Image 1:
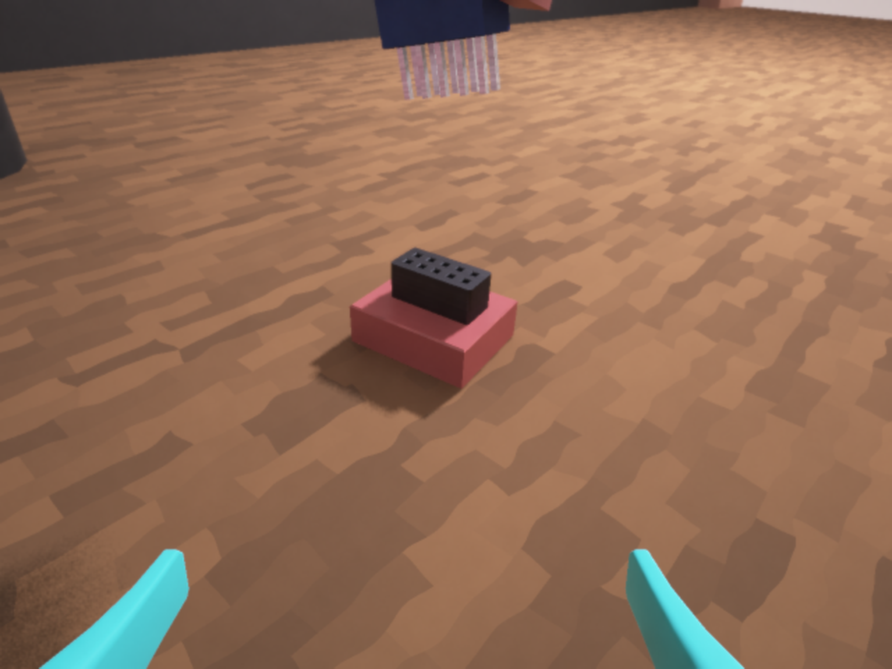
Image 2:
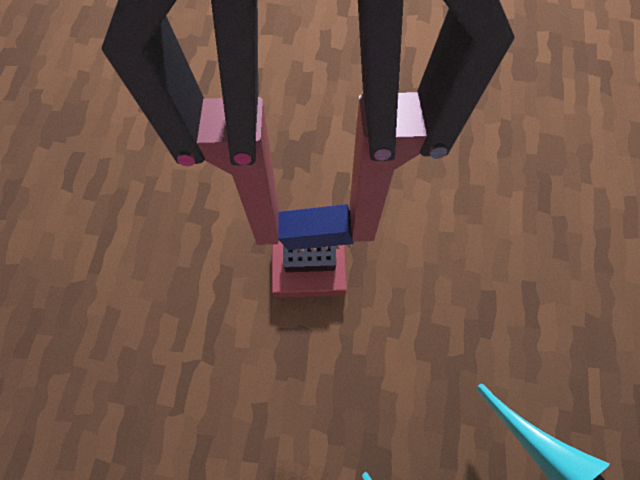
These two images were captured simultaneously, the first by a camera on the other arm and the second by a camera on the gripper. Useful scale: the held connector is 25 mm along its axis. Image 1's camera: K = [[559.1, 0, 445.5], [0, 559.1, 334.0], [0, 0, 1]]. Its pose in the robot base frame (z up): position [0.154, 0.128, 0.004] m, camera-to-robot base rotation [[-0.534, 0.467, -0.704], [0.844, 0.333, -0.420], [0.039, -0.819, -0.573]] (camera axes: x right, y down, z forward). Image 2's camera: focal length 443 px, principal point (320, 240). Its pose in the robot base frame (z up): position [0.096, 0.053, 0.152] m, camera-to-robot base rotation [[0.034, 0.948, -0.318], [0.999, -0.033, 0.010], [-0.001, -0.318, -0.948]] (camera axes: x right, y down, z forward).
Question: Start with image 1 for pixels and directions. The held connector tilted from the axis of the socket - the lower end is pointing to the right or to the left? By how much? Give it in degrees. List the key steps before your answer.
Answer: Lower end at (451, 94)
10 mm back along its center line: (445, 46)
If it were straight, that would be at (453, 46)
The difference has a component of 7.8 px to the left
At about 4.56 px/mm, that's 7.8 / 4.56 = 1.7 mm
Its rear end leans asin(1.7 / 10) = 10° that way, so its lower end points to the right
Answer: 10° right

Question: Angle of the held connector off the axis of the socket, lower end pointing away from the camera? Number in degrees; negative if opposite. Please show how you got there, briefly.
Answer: If it were straight, the held connector would be seen about 78° from end-on
It's seen about 85° from end-on
Its rear end leans 85 - 78 = 7° further from the camera, so its lower end points nearer to the camera
Answer: -7

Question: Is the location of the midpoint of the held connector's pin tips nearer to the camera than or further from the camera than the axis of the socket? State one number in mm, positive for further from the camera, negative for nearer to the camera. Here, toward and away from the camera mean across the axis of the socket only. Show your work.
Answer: Image 1: lower end at (451, 94), socket at (440, 267)
Image 2: lower end at (325, 242), socket at (309, 254)
Let g be the gap along the axis, d the offset away from image 1's camera, and s the offset to the right in image 1
s ≈ 1.0 mm
In image 1 it looks 39.3 mm out along the axis: 0.88 g + 0.47 d = 39.3
In image 2 it looks 4.4 mm out along the axis: 0.29 g + 0.84 d + 0.46 s = 4.4
Solving: g = 51.7 mm, d = -13.2 mm
Answer: -13.2

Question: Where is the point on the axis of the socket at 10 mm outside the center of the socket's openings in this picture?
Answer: (441, 236)

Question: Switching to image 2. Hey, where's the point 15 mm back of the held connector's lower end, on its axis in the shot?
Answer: (318, 230)

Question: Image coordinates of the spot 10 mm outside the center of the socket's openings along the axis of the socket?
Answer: (309, 248)

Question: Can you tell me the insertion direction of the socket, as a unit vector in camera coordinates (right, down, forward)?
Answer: [0.00, 0.32, 0.95]

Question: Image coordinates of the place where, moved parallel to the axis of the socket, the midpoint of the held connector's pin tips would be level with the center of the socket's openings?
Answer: (324, 272)

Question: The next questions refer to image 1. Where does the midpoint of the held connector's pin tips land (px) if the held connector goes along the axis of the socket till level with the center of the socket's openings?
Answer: (443, 289)
